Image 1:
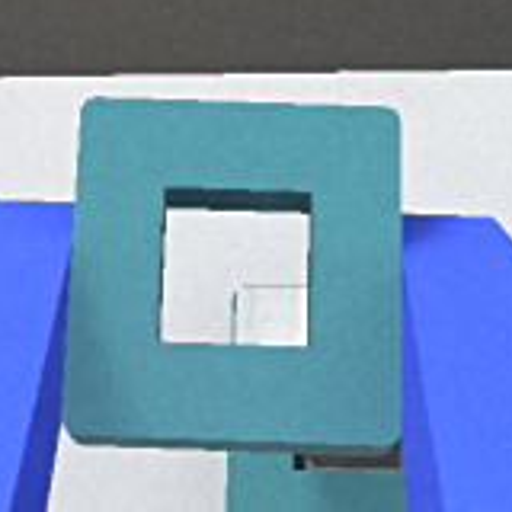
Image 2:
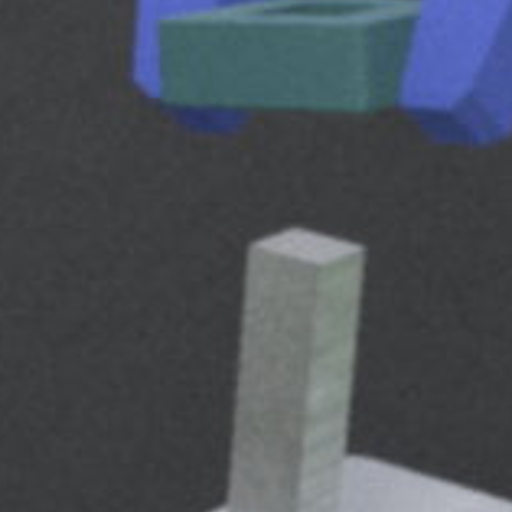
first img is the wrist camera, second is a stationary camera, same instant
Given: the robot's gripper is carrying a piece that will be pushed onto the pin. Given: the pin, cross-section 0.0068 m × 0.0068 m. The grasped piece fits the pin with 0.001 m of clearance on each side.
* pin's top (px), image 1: x=286, y=341
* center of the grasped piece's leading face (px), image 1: x=235, y=284
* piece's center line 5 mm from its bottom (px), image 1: x=235, y=270
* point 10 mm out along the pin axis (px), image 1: x=261, y=313
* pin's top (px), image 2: x=307, y=246
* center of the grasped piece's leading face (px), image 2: x=325, y=94
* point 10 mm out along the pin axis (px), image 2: x=318, y=127
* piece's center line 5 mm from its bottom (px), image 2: x=322, y=31
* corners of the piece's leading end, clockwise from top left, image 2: x=157, y=106, x=289, y=76, x=489, y=82, x=366, y=114
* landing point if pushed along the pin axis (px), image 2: x=311, y=252
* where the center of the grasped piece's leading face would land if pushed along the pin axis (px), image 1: x=269, y=323
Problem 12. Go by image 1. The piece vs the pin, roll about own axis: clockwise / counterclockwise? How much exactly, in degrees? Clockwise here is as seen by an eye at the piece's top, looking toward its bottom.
0°
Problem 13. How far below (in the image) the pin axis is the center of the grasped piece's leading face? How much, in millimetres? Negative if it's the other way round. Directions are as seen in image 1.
-1.2
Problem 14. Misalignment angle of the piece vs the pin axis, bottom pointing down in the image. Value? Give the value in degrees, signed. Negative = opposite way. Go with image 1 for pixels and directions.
-2
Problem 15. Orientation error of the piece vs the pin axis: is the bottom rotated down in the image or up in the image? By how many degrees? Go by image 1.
up, 2°
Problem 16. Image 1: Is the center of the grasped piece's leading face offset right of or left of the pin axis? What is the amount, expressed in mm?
left, 1.1 mm
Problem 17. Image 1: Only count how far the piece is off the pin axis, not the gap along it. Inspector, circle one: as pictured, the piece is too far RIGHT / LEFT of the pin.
Left
